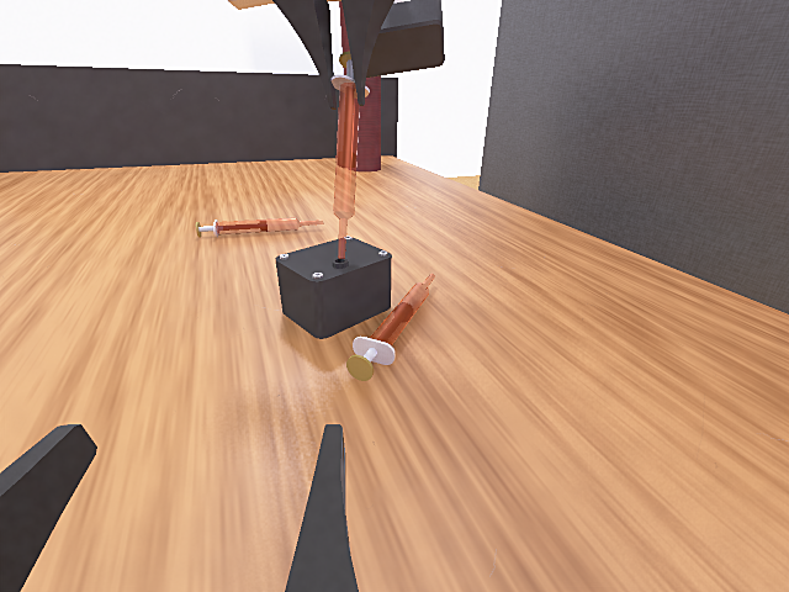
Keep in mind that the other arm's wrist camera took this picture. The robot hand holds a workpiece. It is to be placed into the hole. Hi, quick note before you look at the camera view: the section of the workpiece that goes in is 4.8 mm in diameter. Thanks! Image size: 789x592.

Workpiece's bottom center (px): [341, 258]
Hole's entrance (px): [340, 260]
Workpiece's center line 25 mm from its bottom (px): [343, 214]
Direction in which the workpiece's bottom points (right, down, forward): [-0.05, 1.00, -0.02]
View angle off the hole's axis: 67°
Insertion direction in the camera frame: [-0.02, 0.88, 0.48]
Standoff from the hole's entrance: 1.1 mm
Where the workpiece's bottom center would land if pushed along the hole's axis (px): [341, 260]

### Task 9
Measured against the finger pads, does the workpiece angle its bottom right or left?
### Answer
Left

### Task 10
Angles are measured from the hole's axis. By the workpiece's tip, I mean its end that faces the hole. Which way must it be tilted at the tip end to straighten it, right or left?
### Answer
right

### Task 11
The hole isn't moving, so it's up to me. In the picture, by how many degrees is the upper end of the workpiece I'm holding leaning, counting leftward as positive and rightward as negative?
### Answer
-6°

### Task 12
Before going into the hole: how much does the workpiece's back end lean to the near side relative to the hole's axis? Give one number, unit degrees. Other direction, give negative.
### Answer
-29
